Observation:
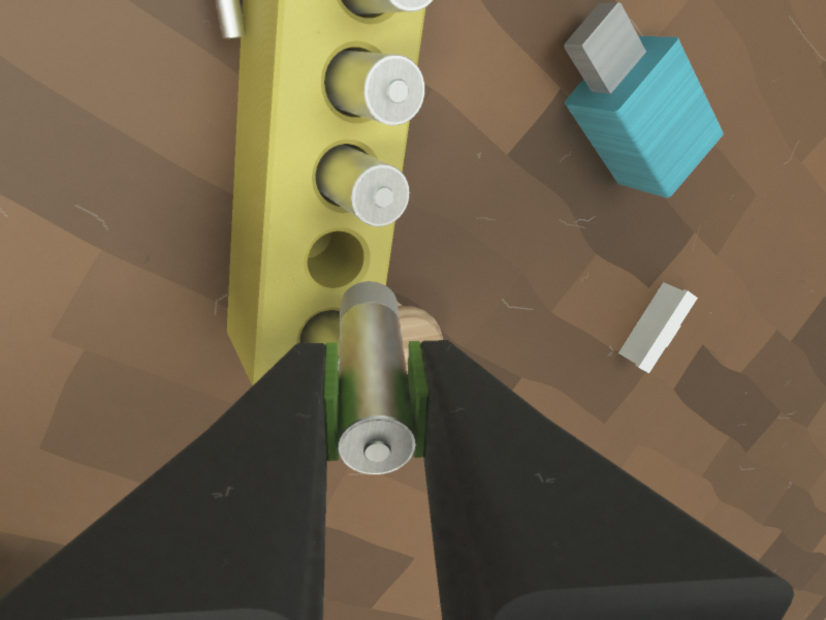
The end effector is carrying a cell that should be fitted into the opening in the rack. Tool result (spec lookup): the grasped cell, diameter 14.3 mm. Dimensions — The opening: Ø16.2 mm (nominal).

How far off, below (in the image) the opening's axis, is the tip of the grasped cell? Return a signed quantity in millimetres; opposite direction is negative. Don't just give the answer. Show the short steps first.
Leading end at x=368, y=305, opening at x=337, y=261
Gap along the axis ≈ 18.0 mm
Pushed straight in, it lands at x=343, y=281
Its miss has a component of 20.4 px toward the bottom of the picture
Scale that way ≈ 3.45 px/mm
Offset = 20.4 / 3.45 = 5.9 mm
Final answer: 5.9
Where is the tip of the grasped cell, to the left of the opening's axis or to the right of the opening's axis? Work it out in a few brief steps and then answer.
Leading end at x=368, y=305, opening at x=337, y=261
Gap along the axis ≈ 18.0 mm
Pushed straight in, it lands at x=343, y=281
Its miss has a component of 4.8 px to the right
Scale that way ≈ 3.53 px/mm
Offset = 4.8 / 3.53 = 1.4 mm
Final answer: Right
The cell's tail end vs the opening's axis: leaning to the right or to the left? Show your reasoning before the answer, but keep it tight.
Leading end at x=368, y=305
50 mm back along its center line: x=377, y=447
If it were straight, that would be at x=472, y=406
The difference has a component of 90.1 px to the left
At about 5.1 px/mm, that's 90.1 / 5.1 = 17.7 mm
Its tail end leans asin(17.7 / 50) = 21° that way, so its leading end points to the right
Final answer: Left
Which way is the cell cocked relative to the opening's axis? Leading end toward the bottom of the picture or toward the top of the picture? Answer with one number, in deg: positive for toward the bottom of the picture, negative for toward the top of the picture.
-7
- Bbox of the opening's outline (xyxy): [308, 232, 365, 289]
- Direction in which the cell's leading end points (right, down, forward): [-0.09, -0.52, 0.85]
